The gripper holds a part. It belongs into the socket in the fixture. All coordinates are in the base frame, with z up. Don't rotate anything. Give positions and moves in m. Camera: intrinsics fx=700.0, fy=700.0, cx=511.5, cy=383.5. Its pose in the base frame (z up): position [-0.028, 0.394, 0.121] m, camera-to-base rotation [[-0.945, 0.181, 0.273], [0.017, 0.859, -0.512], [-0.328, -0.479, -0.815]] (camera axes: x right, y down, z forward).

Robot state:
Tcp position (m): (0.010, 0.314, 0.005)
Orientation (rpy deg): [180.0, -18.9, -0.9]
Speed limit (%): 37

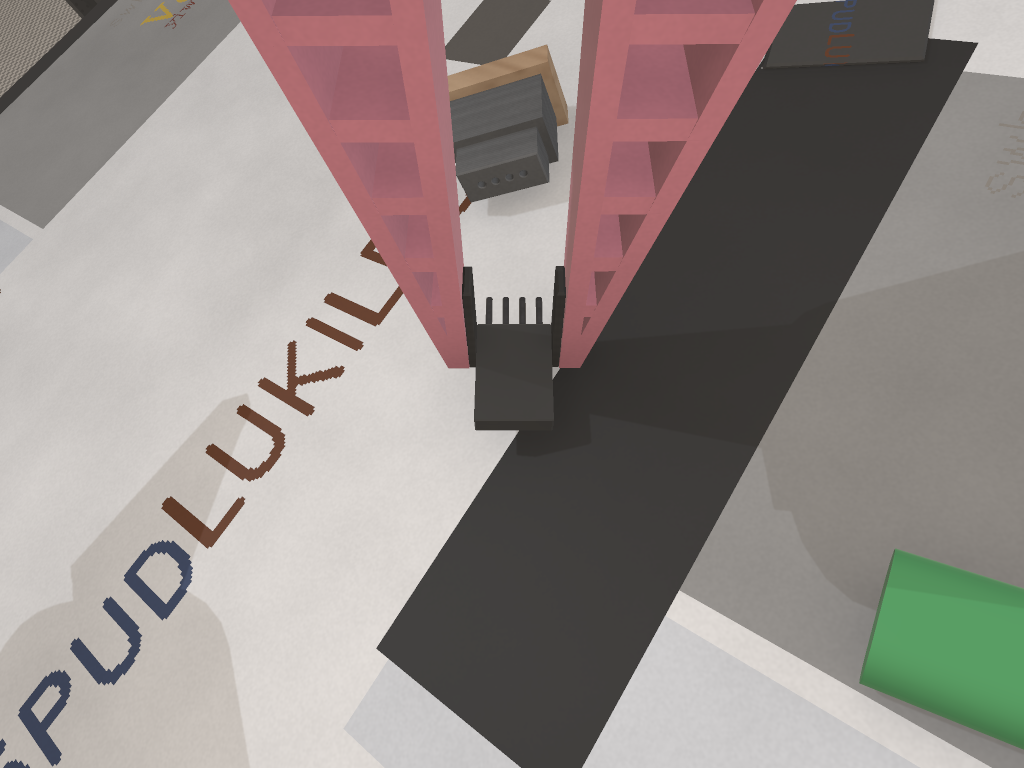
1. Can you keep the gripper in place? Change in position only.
(0.000, 0.000, 0.000)

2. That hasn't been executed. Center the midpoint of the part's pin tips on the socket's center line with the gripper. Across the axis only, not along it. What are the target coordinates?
(0.012, 0.314, 0.006)

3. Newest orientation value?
[180.0, -18.9, -0.9]
